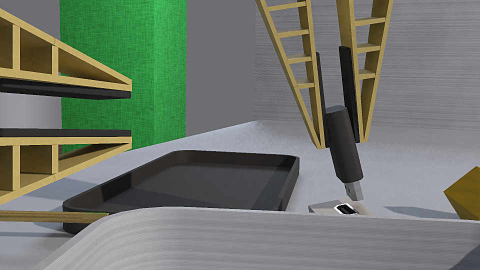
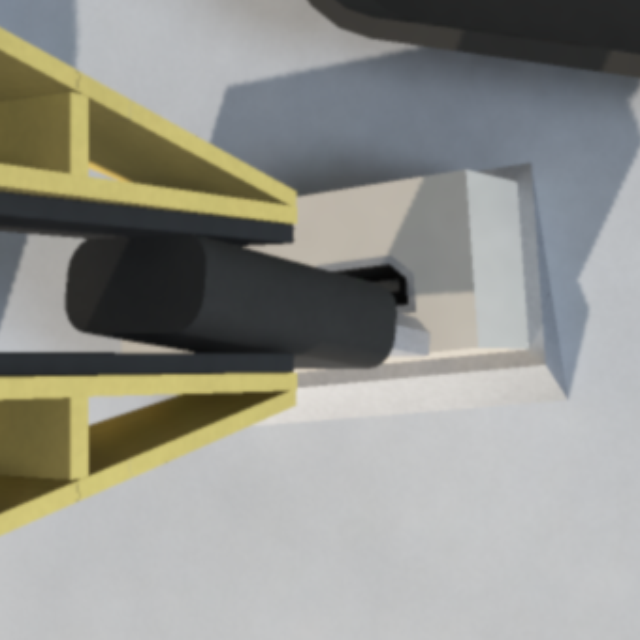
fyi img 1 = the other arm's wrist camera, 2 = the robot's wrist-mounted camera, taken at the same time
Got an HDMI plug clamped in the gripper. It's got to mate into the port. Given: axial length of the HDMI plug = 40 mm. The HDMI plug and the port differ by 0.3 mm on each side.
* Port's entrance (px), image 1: (345, 209)
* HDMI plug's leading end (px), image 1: (354, 196)
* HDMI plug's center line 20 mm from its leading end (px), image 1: (344, 153)
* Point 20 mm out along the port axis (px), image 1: (339, 164)
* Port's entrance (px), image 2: (356, 289)
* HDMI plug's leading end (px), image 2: (380, 337)
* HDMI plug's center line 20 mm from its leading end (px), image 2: (271, 313)
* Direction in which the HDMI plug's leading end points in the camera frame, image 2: [0.44, 0.11, 0.89]
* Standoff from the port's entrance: 3 mm
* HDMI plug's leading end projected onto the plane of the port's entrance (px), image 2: (396, 338)
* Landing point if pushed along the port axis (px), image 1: (355, 203)
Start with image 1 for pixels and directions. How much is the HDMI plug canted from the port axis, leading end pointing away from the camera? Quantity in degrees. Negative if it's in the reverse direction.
+2
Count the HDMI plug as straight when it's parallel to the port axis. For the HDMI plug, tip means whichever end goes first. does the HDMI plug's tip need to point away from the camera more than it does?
no
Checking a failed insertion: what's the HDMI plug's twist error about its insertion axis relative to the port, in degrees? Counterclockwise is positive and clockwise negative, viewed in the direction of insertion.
-5°
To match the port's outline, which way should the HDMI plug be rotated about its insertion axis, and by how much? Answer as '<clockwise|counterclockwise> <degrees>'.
counterclockwise 5
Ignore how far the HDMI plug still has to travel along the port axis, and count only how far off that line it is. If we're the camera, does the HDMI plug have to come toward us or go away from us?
toward us
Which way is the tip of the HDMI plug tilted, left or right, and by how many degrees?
Right, 6 degrees
